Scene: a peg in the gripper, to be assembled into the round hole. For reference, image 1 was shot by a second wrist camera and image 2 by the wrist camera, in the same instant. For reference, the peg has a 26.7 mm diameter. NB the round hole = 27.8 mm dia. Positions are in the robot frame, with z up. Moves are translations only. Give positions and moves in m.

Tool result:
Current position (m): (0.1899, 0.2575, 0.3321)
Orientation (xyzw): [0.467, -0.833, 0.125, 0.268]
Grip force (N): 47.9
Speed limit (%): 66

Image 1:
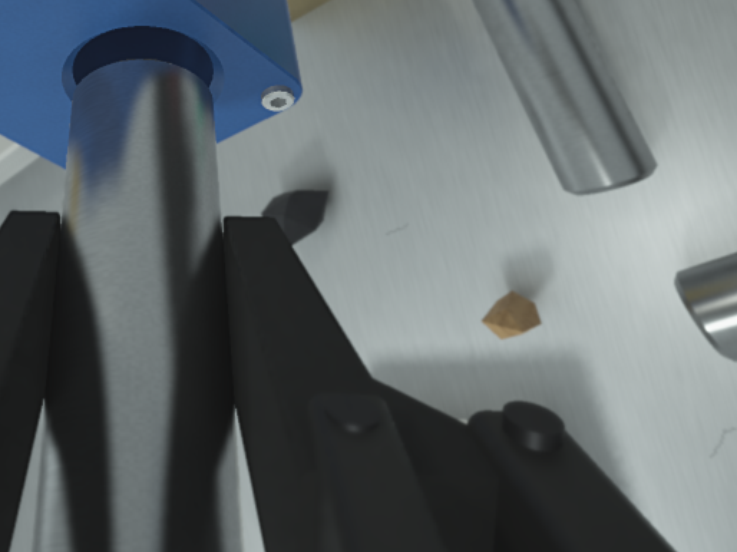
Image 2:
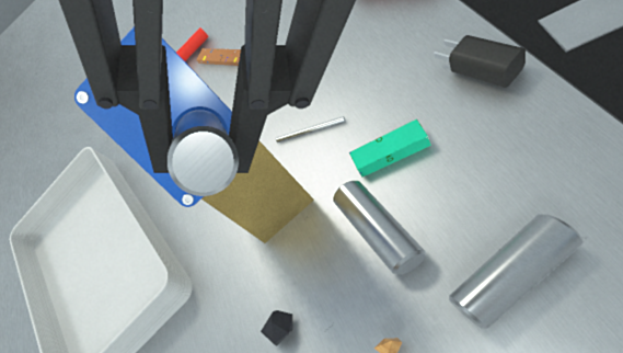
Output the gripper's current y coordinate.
0.2575
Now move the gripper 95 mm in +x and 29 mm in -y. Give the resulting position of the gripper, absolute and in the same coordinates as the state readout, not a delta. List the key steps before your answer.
Now at (0.1899, 0.2575, 0.3321)
Move by (0.0950, -0.0290, 0.0000)
x: 0.1899 + 0.0950 = 0.2849
y: 0.2575 - 0.0290 = 0.2285
z: 0.3321 + 0.0000 = 0.3321
=> (0.2849, 0.2285, 0.3321)
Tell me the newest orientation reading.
[0.467, -0.833, 0.125, 0.268]
